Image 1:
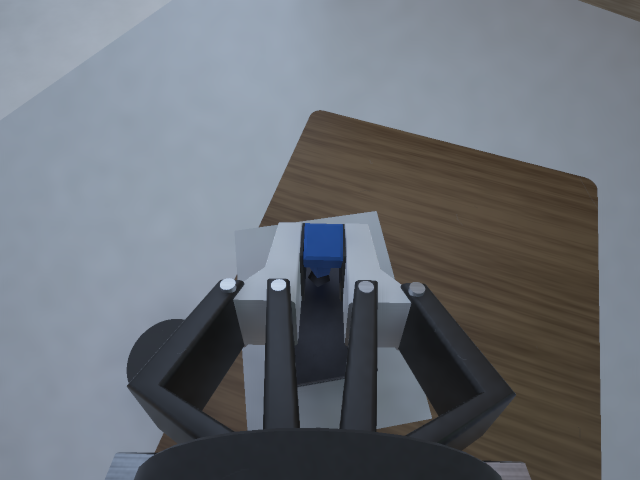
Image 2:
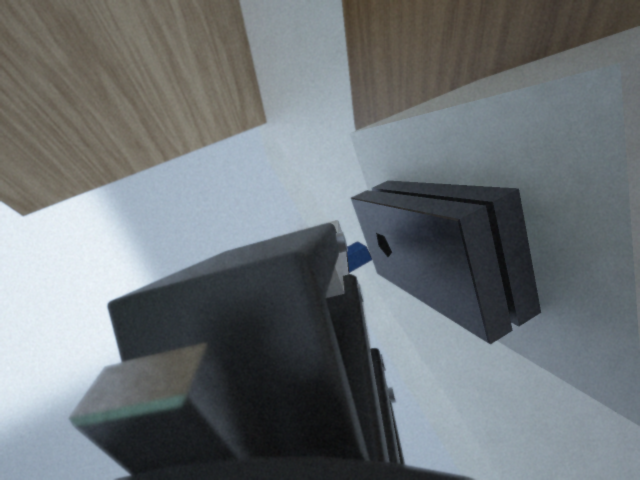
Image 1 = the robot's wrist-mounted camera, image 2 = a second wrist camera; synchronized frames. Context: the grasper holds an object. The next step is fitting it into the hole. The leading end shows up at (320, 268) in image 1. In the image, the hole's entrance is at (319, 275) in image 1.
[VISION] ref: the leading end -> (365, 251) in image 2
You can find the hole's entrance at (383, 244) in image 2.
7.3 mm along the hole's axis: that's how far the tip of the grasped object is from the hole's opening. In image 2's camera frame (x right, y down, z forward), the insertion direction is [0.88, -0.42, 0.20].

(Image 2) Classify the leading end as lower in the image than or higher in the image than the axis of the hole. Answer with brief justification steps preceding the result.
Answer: Leading end at (365, 251), hole at (383, 244)
Gap along the axis ≈ 7.3 mm
Pushed straight in, it lands at (382, 243)
Its miss has a component of 2.3 px up in the image
Scale that way ≈ 2.75 px/mm
Offset = 2.3 / 2.75 = 0.8 mm
Final answer: Higher
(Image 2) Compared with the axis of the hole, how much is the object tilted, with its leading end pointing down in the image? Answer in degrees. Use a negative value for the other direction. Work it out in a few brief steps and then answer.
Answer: Leading end at (365, 251)
10 mm back along its center line: (342, 264)
If it were straight, that would be at (341, 263)
The difference has a component of 1.0 px down in the image
At about 2.83 px/mm, that's 1.0 / 2.83 = 0.4 mm
Its back end leans asin(0.4 / 10) = 2° that way, so its leading end points up in the image
Final answer: -2
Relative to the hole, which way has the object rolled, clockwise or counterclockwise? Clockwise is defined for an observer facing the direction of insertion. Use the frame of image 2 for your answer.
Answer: Clockwise
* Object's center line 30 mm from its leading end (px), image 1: (323, 246)
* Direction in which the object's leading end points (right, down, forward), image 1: [-0.03, 0.34, 0.94]
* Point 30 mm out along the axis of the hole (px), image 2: (310, 281)
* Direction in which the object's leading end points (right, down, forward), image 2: [0.85, -0.44, 0.29]
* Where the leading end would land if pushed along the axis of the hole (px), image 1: (320, 274)
